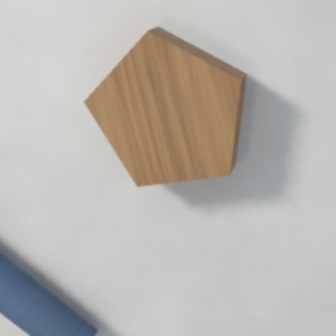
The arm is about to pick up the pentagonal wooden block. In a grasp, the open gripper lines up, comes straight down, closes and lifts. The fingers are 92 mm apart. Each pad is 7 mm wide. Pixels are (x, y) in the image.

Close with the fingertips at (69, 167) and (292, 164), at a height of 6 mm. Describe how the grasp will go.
It's held firmly, and lifts cleanly.
